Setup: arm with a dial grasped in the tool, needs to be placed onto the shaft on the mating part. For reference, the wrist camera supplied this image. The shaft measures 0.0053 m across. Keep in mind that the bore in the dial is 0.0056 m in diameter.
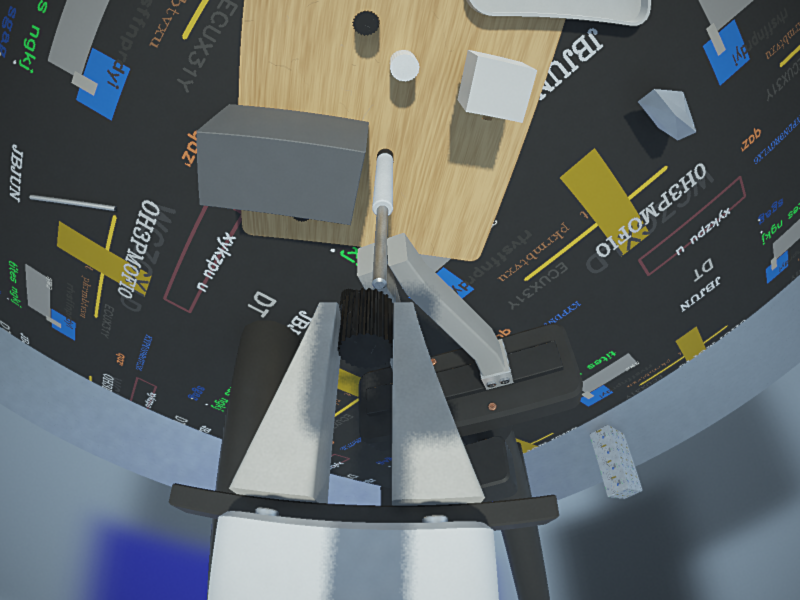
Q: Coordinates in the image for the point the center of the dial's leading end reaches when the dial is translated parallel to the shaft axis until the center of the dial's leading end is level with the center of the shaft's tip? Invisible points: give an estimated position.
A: [369, 283]

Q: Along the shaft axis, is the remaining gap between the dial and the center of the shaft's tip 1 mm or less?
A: No

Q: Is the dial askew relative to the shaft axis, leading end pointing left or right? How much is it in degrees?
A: 1.0° left

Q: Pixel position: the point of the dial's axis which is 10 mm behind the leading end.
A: [367, 329]

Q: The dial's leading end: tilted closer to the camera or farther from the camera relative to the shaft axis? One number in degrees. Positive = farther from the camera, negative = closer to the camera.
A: 1.1

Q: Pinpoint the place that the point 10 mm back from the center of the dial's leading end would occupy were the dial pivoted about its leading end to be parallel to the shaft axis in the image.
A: [366, 330]

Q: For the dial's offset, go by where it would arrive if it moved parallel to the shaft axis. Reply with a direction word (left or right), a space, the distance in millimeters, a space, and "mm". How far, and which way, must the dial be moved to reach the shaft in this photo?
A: right 3.5 mm

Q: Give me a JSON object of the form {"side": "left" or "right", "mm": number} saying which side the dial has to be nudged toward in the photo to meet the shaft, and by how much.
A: {"side": "right", "mm": 3.5}

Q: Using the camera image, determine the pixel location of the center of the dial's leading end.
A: [367, 306]

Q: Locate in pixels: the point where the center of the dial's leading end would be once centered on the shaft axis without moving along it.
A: [378, 308]

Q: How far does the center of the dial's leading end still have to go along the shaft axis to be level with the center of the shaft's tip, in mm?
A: 11.1 mm

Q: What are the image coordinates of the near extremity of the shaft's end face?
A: [379, 281]

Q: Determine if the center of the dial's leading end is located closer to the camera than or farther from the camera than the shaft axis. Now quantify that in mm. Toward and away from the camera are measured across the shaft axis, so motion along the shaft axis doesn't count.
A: 0.4 mm closer

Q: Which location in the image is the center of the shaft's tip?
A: [379, 285]
